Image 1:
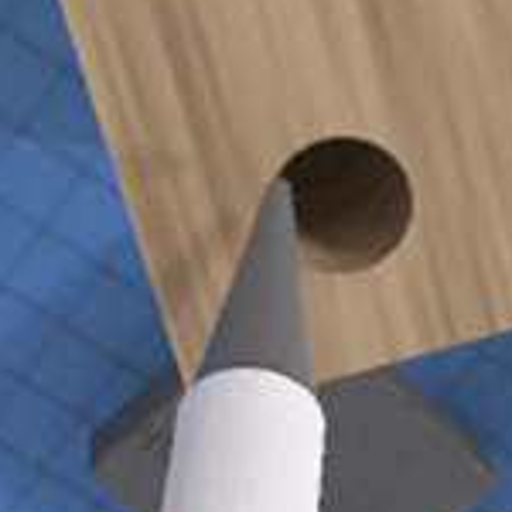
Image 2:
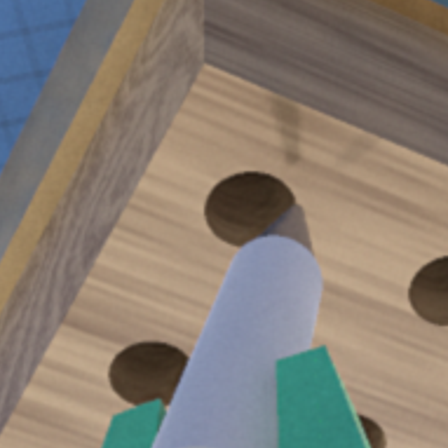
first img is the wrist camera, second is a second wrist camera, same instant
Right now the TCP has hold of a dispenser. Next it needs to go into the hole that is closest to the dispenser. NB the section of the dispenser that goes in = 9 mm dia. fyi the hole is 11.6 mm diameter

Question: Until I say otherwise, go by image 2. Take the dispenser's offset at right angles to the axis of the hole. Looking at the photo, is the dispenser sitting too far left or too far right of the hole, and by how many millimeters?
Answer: Too far right, 5.7 mm
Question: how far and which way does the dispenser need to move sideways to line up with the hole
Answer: 5.7 mm left
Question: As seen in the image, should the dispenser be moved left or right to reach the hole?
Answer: Left
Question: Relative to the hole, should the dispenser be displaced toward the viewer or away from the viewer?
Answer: Away from the viewer
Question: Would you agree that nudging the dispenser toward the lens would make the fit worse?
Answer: Yes
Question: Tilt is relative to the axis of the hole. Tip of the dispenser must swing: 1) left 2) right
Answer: 1
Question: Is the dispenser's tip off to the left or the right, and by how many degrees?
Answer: The right, 7°
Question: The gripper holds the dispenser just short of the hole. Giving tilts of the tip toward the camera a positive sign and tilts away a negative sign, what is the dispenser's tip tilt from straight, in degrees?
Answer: -19°
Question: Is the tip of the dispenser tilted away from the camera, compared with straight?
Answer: Yes
